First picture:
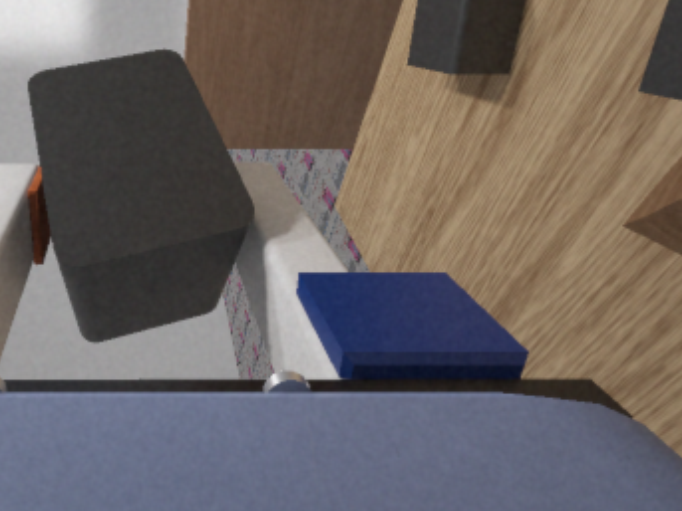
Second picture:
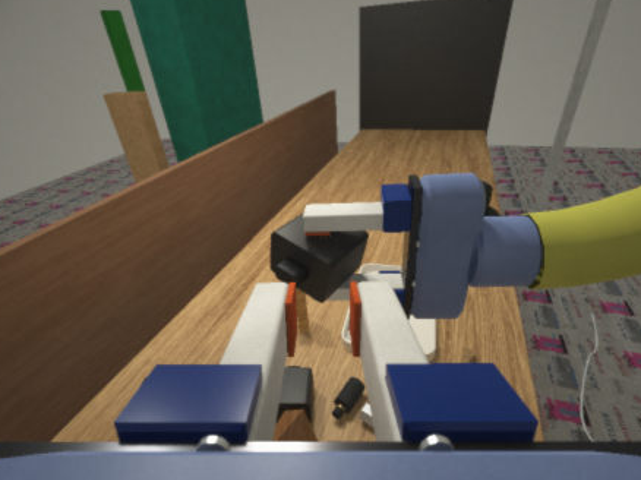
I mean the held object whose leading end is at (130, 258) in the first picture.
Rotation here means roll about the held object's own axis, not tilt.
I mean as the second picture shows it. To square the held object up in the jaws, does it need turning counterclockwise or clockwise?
Counterclockwise
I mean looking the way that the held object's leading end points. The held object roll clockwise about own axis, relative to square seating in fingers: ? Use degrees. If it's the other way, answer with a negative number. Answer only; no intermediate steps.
-14
